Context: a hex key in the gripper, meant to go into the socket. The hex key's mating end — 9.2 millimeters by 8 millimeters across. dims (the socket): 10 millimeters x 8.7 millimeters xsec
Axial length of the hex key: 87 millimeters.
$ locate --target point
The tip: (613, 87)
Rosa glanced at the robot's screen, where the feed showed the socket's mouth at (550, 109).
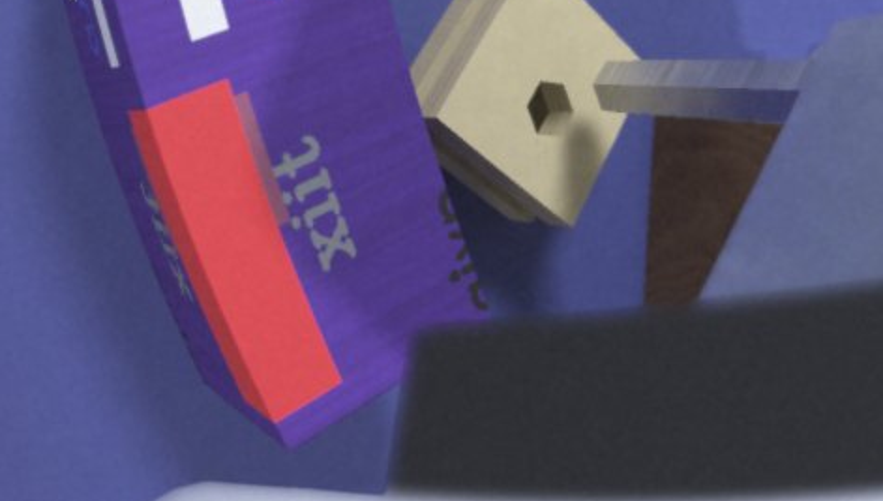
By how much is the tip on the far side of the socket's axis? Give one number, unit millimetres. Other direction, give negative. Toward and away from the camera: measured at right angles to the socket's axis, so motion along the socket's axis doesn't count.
6.7
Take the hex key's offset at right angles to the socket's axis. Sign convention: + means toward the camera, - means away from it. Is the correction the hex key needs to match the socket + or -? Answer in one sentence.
The correction is +.
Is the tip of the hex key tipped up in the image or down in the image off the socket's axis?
up
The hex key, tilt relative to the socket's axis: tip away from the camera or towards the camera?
away
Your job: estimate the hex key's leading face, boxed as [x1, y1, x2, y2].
[594, 64, 632, 109]
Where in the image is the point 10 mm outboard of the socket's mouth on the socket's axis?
(591, 108)
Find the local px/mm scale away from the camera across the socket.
4.7
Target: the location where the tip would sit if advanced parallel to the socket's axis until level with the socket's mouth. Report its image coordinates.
(580, 88)
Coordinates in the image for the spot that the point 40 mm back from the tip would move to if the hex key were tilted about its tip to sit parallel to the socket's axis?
(821, 78)
